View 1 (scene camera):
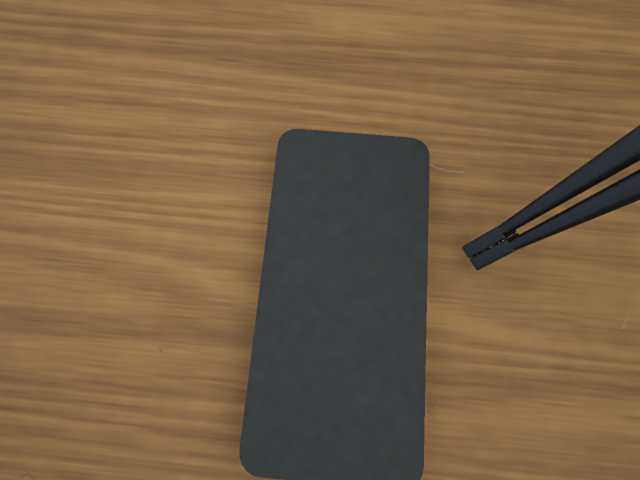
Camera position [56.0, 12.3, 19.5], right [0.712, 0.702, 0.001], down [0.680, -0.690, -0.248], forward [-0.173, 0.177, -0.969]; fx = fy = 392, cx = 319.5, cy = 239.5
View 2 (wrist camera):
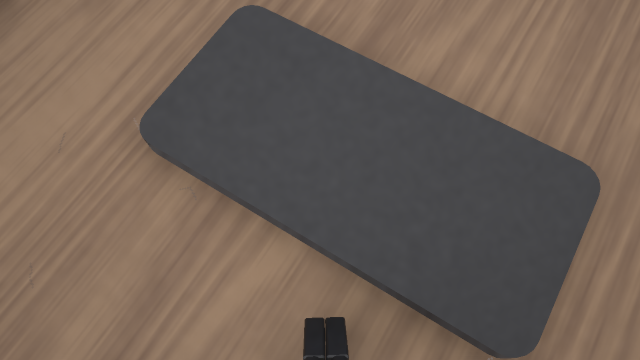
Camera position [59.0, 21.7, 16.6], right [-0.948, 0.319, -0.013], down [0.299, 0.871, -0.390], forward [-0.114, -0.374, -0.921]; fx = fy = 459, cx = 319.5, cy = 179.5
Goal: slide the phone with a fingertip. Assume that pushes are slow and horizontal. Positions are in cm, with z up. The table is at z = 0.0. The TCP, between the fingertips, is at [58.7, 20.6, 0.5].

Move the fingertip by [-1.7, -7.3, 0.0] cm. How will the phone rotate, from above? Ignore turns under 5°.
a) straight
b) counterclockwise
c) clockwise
c

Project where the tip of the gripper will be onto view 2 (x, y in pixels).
[306, 139]

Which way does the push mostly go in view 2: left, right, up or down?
up

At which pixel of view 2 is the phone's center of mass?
[360, 157]

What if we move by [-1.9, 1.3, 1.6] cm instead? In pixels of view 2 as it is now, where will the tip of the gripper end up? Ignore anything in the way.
[400, 355]

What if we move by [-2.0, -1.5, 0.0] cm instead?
[364, 276]

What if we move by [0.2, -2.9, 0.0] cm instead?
[293, 258]
